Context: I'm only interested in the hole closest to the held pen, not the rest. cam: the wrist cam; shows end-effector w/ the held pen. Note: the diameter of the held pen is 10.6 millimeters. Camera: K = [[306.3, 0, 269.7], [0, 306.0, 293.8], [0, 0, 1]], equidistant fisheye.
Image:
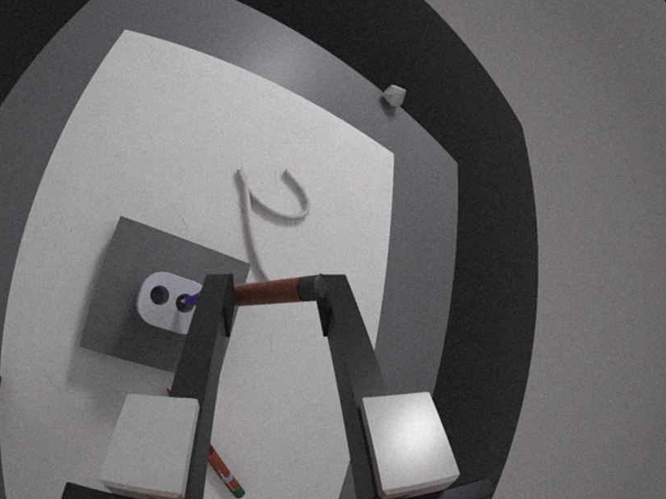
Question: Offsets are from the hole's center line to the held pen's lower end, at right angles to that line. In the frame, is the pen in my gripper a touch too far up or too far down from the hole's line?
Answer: up
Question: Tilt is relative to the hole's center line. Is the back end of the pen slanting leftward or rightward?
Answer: It slants rightward.
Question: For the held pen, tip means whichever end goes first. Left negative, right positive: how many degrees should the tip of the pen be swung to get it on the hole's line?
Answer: 28°
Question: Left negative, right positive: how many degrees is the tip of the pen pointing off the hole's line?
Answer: -28°
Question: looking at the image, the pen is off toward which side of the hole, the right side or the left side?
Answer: the left side
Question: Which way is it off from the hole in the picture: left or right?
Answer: Left
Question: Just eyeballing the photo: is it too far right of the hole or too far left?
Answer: It's too far left.
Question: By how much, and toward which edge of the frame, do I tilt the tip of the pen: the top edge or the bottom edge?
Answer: 4° toward the top edge
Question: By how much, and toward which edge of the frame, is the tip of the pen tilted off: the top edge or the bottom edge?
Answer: 4° toward the bottom edge
